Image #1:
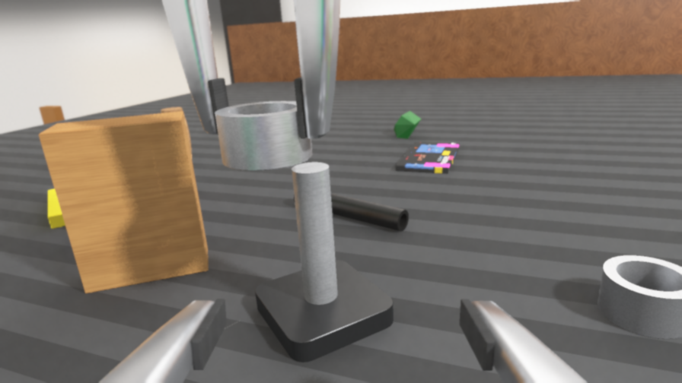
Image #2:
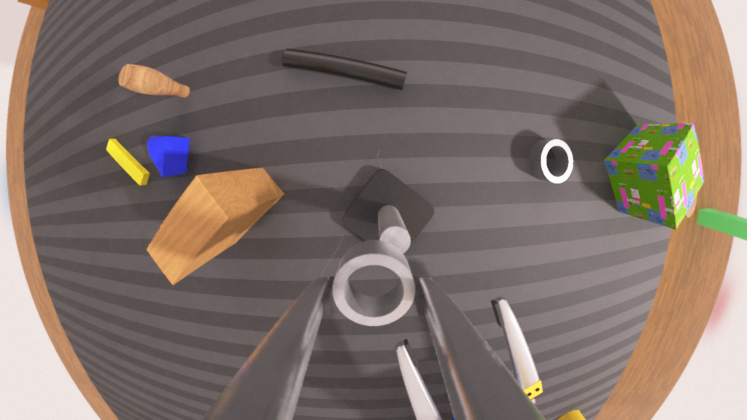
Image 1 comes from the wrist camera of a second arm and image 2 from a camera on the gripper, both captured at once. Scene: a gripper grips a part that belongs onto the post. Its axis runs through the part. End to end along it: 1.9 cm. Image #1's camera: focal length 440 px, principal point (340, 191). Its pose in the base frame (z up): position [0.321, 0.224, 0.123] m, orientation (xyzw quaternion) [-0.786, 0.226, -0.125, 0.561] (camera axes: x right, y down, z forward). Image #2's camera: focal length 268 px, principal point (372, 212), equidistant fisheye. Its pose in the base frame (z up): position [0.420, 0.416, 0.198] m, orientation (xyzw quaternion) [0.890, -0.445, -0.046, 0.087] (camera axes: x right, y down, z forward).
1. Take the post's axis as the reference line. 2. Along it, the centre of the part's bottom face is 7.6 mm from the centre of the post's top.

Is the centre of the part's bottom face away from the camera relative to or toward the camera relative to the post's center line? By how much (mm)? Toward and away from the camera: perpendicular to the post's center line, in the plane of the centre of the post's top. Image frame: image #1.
6.6 mm toward
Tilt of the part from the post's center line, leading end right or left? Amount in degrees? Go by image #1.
0.2 degrees left
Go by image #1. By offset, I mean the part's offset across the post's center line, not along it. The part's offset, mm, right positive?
-16.4 mm
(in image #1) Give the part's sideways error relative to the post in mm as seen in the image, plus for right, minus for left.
-16.4 mm
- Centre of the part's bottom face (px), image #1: (268, 157)
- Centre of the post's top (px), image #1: (310, 167)
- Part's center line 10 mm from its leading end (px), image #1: (265, 132)
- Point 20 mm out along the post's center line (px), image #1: (306, 119)
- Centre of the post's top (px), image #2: (395, 241)
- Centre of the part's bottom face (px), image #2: (373, 273)
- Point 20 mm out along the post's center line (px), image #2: (398, 255)
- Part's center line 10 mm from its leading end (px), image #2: (373, 282)
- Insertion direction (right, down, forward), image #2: [0.00, -0.20, 0.98]
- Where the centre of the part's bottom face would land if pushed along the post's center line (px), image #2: (373, 267)
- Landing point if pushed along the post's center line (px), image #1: (270, 176)
